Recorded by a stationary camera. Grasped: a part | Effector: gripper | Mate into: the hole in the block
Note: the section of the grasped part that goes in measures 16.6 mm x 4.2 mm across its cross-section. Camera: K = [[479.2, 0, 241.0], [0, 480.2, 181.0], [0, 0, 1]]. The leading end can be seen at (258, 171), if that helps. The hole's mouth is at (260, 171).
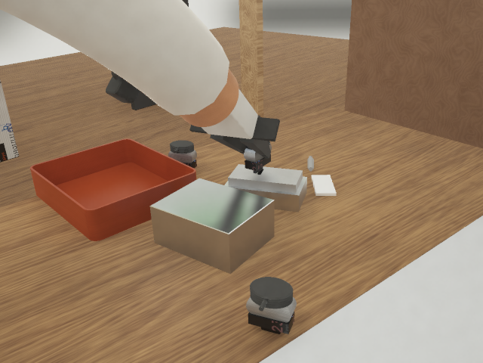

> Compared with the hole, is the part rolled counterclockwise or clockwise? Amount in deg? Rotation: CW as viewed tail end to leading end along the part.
Can't tell exactly from this view: somewhere between 33.0 deg clockwise and 2.0 deg counterclockwise. A closer look or another angle would help.
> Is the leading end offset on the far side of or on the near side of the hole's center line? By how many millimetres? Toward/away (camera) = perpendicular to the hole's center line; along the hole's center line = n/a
Can't tell exactly from this view: probably between 12.0 mm to the near side and 1.0 mm to the far side. A closer look or another angle would help.
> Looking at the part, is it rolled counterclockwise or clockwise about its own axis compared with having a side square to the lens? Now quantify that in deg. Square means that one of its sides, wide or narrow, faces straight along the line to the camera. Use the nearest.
Hard to tell from this view: somewhere between 42.0 deg clockwise and 7.0 deg clockwise. I'd look again from closer, or from another side.
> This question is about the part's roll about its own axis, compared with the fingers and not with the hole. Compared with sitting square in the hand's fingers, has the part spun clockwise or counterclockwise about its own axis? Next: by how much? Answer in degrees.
Hard to tell from this view: probably between 29.0 deg clockwise and 5.0 deg counterclockwise. I'd look again from closer, or from another side.
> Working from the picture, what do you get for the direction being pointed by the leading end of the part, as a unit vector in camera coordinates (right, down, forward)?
[0.03, 0.90, 0.43]
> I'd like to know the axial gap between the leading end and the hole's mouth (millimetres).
3.7
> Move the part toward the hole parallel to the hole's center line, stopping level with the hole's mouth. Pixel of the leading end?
(258, 173)
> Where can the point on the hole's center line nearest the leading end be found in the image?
(260, 168)
